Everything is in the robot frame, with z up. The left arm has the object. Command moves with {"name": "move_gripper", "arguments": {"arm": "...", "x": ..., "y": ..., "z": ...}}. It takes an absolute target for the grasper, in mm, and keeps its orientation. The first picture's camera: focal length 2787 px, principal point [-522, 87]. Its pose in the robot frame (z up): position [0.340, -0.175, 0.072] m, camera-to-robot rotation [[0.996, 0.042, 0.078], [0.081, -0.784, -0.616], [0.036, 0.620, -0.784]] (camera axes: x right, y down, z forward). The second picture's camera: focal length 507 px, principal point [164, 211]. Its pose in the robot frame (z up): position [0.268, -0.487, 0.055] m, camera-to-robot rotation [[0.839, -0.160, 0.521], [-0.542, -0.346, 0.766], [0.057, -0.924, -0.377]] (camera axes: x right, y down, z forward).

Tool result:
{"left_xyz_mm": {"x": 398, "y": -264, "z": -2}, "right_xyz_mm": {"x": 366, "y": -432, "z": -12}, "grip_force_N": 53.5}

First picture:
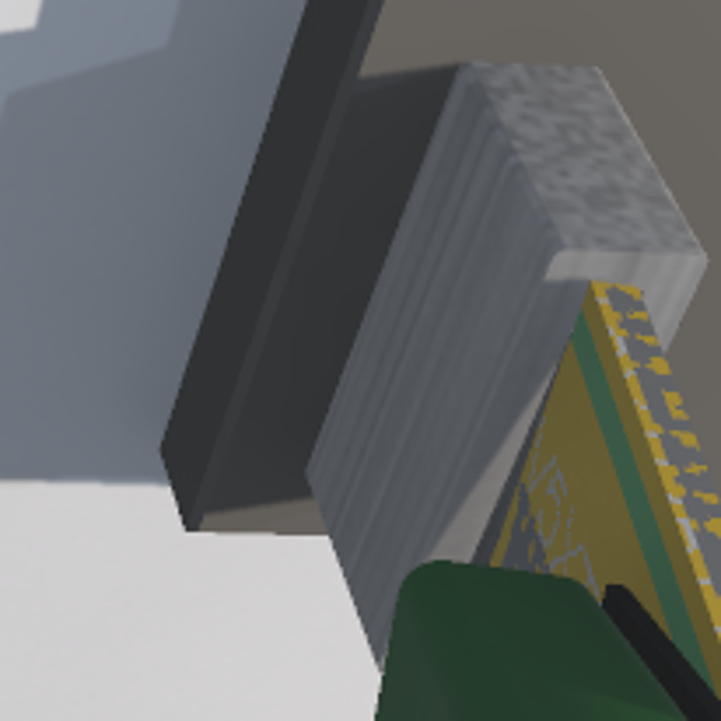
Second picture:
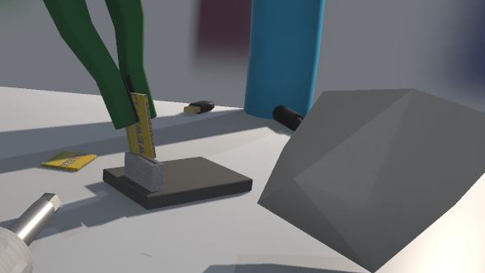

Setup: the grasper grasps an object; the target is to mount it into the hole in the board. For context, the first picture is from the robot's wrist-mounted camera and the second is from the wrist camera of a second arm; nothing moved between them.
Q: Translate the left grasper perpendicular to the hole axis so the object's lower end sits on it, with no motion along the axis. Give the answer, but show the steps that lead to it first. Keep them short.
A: Now at {"x": 398, "y": -264, "z": -2}
Move by {"x": 0, "y": -1, "z": 0}
x: 398 + 0 = 398
y: -264 - 1 = -265
z: -2 + 0 = -2
Final answer: {"name": "move_gripper", "arguments": {"arm": "left", "x": 398, "y": -265, "z": -2}}
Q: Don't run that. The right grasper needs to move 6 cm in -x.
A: {"name": "move_gripper", "arguments": {"arm": "right", "x": 306, "y": -432, "z": -12}}
